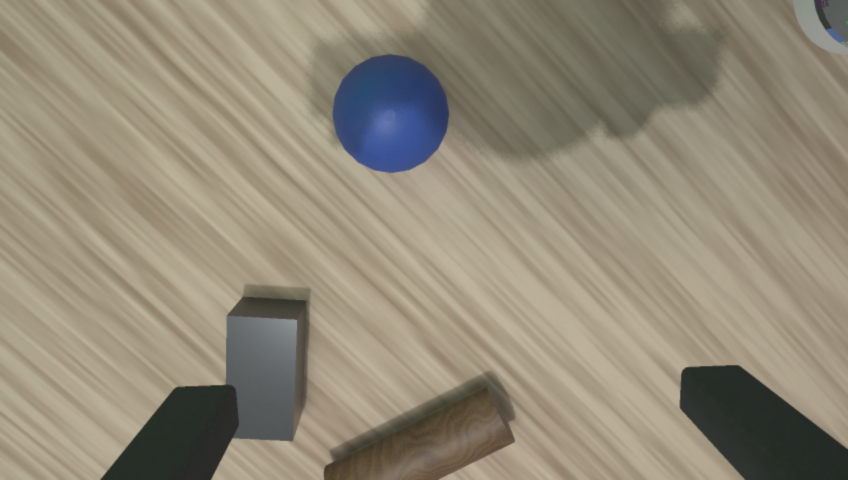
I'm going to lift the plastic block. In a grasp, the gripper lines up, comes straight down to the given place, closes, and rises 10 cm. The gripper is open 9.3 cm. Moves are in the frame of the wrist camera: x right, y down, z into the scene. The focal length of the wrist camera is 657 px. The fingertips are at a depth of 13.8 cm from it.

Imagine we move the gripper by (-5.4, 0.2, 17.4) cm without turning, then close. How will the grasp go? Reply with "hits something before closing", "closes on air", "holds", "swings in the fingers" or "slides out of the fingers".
slides out of the fingers

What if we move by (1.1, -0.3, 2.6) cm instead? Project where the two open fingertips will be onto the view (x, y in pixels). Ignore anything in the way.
(311, 367) and (683, 353)

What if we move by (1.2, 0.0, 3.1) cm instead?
(318, 375) and (679, 361)
